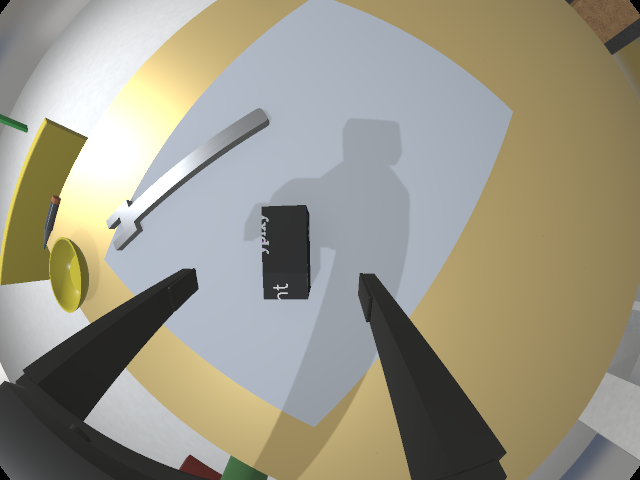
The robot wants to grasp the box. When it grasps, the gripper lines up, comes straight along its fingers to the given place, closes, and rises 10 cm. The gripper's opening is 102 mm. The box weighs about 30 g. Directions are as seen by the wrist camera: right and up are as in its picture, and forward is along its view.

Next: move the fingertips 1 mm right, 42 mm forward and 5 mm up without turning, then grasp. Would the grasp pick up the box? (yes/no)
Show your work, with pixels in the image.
Open fingertips: (222, 265) and (351, 268)
Their height above the table: 46 mm
Way in: clear.
The fingers overlap it by 6 mm from their tips.
Width at the pads: 34 mm
Once gripped, the pads press on it head-on.
Weight: about 30 g
Center of mass: (288, 251)
The pads can hold that.
Answer: yes

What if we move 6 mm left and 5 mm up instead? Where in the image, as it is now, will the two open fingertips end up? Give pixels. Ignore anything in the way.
(189, 270) and (349, 275)

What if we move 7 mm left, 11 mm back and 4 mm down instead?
(179, 287) and (348, 295)

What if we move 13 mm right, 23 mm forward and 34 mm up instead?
(227, 226) and (372, 228)

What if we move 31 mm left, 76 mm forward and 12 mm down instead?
(207, 277) and (310, 282)

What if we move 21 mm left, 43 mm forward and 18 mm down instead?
(201, 290) and (323, 296)

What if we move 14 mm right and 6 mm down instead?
(217, 289) and (381, 293)

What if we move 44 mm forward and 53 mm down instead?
(226, 331) and (348, 337)

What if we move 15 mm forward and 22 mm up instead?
(206, 244) and (355, 246)
